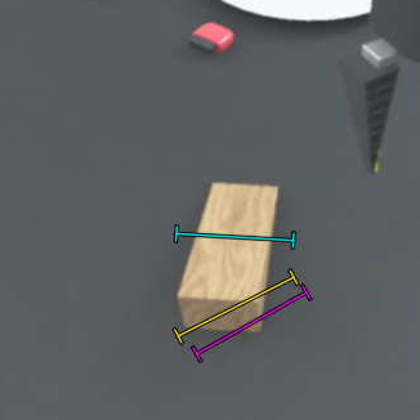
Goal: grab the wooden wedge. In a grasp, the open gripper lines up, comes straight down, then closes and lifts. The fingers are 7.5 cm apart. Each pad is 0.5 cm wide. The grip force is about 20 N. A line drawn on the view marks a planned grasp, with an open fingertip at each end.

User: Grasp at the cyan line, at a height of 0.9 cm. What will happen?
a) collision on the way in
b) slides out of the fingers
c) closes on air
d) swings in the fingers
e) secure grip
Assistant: e
